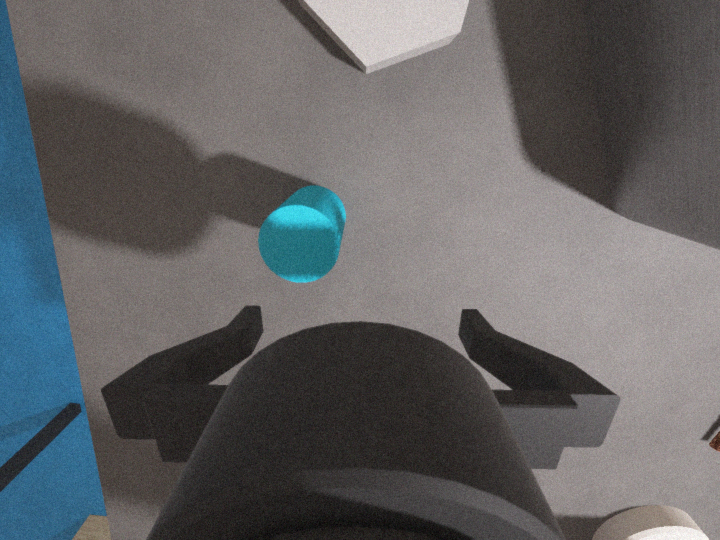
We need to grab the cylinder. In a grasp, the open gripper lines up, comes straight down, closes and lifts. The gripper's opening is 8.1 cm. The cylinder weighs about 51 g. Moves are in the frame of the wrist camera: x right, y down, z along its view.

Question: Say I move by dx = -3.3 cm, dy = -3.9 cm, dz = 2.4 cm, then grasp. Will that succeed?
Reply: Yes.

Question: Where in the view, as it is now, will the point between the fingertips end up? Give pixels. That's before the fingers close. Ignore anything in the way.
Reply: [291, 233]

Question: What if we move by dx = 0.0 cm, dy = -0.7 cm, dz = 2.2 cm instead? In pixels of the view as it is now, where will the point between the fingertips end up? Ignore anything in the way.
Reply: [360, 299]

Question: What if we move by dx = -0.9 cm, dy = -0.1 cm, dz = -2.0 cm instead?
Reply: [336, 327]

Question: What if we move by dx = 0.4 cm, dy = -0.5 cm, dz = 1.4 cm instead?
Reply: [369, 306]

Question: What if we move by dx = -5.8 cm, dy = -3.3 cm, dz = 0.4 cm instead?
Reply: [223, 240]

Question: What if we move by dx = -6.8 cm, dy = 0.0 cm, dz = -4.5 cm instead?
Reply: [113, 345]

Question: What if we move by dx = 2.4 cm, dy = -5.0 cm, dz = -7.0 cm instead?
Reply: [480, 125]

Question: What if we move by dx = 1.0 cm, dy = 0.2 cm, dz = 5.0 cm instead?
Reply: [378, 311]

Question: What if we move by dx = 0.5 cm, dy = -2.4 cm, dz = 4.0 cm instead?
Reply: [370, 263]
